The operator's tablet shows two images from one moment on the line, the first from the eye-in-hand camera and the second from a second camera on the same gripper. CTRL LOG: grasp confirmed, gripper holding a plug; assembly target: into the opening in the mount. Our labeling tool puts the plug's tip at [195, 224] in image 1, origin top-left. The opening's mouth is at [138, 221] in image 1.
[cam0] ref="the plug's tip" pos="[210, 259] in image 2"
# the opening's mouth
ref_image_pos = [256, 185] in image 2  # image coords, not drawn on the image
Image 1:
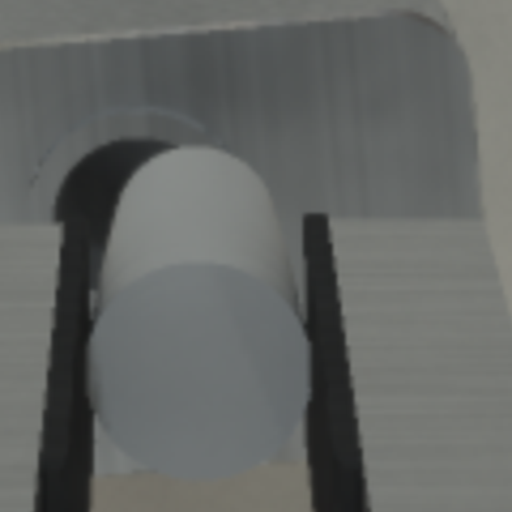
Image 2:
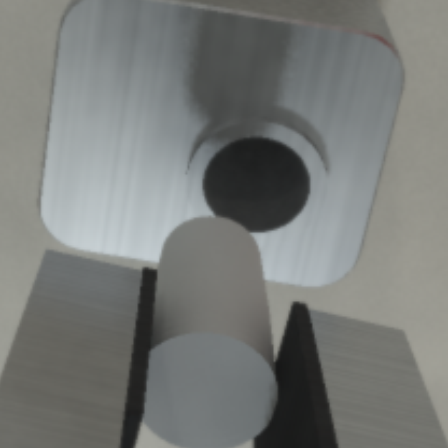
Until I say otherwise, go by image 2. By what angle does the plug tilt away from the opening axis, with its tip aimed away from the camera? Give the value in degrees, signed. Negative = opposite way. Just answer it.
0
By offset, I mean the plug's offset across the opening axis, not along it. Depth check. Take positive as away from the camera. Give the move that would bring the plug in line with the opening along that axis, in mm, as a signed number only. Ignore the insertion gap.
-4
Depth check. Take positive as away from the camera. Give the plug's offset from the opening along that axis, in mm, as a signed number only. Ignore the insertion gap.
+4
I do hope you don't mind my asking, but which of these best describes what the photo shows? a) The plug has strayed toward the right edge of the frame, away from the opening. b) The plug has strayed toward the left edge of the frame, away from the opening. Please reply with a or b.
b
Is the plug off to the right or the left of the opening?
It's off to the left.
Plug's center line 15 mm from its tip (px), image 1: [197, 300]
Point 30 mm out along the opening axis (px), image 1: [130, 372]
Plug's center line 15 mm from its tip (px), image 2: [207, 327]
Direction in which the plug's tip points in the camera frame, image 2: [0.06, -0.38, 0.92]
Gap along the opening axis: 14 mm
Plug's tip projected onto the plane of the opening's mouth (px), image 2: [213, 208]
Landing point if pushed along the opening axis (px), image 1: [194, 165]
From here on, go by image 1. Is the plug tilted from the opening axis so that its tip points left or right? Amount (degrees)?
0°
